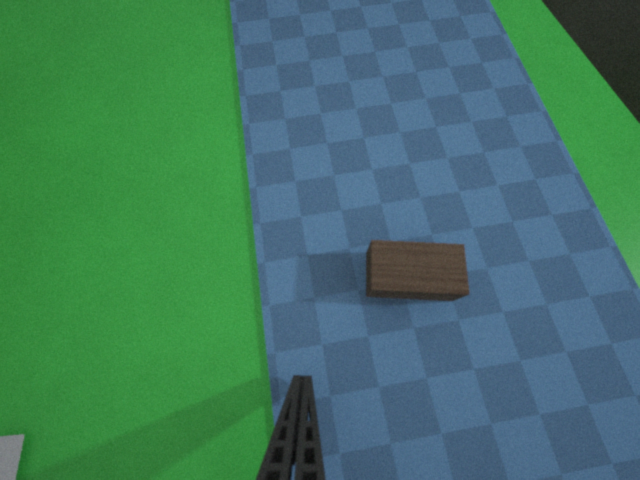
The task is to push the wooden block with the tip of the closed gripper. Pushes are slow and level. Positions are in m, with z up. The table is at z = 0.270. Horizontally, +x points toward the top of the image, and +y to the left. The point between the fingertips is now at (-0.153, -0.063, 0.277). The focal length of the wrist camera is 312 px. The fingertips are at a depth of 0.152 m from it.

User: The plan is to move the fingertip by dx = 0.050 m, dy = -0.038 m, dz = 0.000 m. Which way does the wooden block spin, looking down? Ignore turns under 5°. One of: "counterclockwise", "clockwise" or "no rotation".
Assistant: clockwise

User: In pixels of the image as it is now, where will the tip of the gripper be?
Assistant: (374, 279)
